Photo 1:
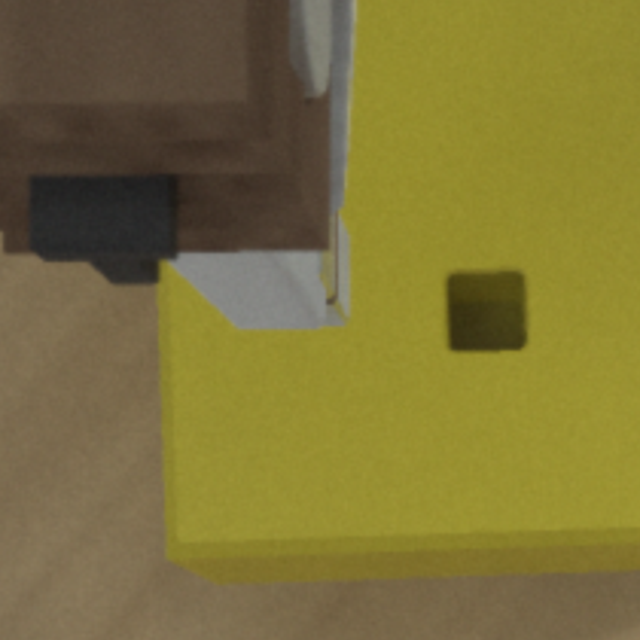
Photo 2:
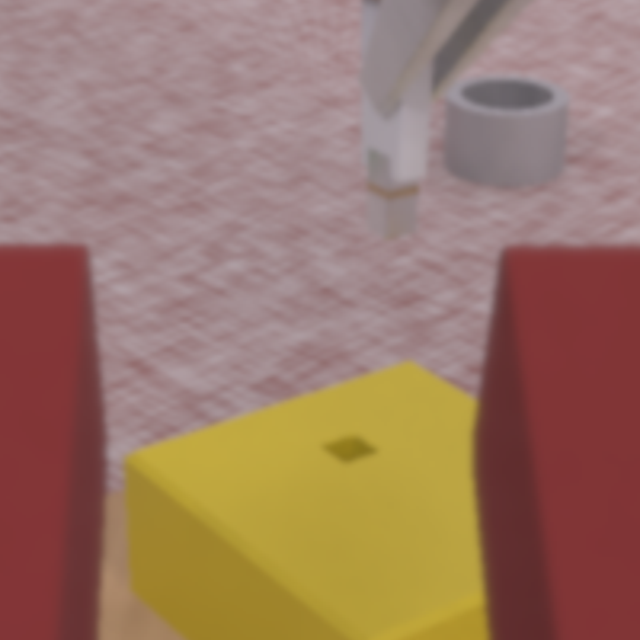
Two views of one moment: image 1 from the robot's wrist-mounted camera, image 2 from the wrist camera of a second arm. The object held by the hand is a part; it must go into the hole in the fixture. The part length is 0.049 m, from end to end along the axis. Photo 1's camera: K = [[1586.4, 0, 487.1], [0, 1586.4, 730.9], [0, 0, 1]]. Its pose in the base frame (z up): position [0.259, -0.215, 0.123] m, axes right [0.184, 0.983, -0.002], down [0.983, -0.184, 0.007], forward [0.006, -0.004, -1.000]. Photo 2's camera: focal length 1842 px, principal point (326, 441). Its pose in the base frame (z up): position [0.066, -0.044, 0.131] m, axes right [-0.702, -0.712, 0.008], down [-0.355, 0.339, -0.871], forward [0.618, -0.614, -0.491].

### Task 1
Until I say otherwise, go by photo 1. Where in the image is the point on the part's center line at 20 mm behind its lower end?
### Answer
(239, 176)

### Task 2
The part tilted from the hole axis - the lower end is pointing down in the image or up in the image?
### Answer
up

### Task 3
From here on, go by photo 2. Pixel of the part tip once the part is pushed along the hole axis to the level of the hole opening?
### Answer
(386, 412)

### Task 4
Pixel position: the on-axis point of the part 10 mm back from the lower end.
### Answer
(393, 163)

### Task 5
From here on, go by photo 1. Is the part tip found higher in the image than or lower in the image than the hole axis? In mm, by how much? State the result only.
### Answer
5.8 mm lower

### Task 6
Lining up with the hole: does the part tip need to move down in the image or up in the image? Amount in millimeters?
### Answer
5.8 mm up

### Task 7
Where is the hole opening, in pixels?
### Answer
(486, 311)

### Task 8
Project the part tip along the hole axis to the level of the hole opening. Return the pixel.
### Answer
(349, 385)

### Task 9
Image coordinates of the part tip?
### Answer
(304, 280)

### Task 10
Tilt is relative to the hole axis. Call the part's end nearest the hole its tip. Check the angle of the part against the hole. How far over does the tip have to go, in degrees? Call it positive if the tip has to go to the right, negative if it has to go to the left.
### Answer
-2°

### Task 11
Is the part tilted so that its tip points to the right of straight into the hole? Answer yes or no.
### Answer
yes

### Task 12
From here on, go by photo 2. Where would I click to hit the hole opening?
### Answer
(349, 447)

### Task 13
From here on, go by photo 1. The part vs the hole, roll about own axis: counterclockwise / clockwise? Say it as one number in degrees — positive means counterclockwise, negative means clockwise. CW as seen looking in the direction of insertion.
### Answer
-2

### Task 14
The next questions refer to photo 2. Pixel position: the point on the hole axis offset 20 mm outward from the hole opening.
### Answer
(351, 323)

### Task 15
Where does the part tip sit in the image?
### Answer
(391, 231)

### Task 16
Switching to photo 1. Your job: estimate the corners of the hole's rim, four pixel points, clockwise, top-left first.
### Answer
(445, 272), (524, 270), (527, 349), (447, 352)

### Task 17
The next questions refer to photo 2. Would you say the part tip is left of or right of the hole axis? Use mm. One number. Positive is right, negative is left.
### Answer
5.3

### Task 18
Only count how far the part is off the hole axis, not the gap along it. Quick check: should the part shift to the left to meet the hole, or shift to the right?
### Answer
It should shift to the left.

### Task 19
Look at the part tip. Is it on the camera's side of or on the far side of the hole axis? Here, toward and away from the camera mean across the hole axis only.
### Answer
far side

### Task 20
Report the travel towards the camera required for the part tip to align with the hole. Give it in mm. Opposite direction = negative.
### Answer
10.9
